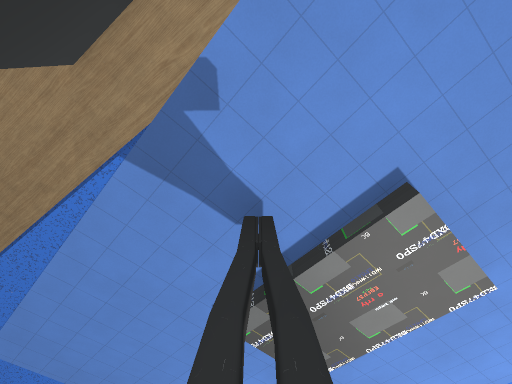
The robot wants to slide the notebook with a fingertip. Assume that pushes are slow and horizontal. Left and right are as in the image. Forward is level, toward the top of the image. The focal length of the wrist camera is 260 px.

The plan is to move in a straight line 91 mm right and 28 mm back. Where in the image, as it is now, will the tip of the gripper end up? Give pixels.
(404, 265)

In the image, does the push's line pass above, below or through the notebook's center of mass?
Above it

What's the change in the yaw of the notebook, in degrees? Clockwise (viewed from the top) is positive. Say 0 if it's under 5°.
32

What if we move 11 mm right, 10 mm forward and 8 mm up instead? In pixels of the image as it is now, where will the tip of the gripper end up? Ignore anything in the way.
(279, 221)
